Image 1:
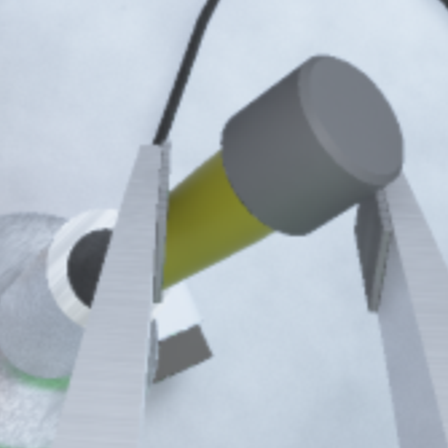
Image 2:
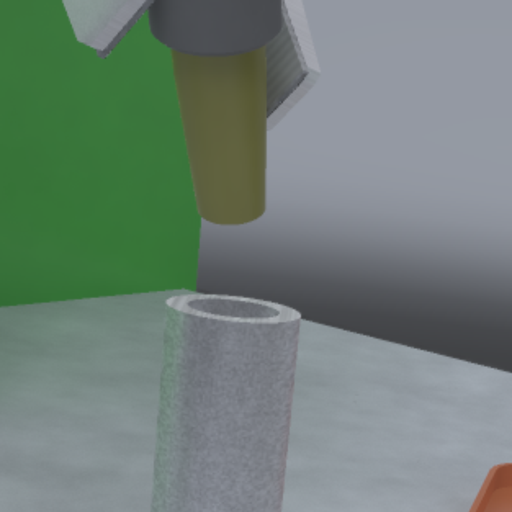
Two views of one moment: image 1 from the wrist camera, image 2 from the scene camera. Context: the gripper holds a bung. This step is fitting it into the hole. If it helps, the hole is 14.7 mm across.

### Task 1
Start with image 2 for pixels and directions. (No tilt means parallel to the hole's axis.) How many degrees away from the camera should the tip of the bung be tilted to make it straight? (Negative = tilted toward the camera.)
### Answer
-23°
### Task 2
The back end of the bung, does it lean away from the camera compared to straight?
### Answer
No
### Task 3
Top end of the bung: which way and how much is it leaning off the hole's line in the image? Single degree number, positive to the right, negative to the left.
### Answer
-8°
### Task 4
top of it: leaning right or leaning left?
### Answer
left
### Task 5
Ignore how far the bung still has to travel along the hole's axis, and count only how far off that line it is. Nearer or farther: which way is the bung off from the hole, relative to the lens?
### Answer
Farther
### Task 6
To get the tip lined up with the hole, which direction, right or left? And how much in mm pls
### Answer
right, 2 mm
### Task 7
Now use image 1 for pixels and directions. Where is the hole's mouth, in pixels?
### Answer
(110, 271)
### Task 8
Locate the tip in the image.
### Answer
(137, 264)
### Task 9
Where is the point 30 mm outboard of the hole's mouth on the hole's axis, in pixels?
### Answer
(167, 221)
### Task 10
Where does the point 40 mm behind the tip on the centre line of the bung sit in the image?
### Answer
(321, 140)
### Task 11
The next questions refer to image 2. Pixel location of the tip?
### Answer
(231, 207)
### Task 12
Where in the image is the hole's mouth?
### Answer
(233, 308)
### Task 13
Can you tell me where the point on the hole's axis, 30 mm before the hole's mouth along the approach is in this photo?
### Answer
(250, 119)
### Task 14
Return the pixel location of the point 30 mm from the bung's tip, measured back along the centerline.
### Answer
(216, 29)
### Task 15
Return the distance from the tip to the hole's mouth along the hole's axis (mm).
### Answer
16 mm
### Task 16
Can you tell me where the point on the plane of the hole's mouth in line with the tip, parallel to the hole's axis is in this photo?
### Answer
(223, 304)
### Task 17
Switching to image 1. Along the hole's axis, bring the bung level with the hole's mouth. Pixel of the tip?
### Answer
(109, 287)
